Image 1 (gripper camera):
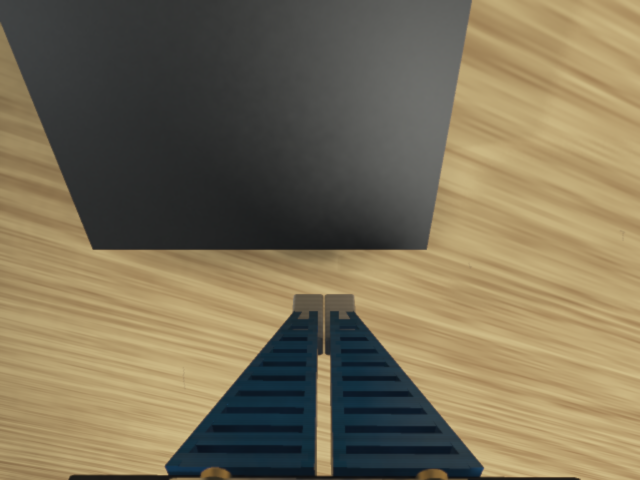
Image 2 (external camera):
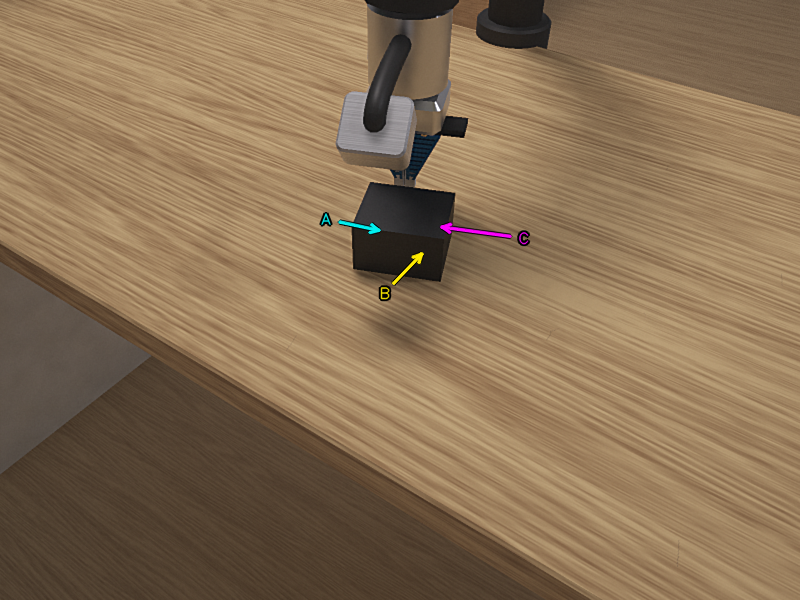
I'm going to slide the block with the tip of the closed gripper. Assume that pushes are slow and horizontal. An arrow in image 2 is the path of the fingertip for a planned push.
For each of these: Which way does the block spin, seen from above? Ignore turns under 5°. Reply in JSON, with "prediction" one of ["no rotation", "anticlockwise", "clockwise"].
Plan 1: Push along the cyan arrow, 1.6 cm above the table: {"prediction": "no rotation"}
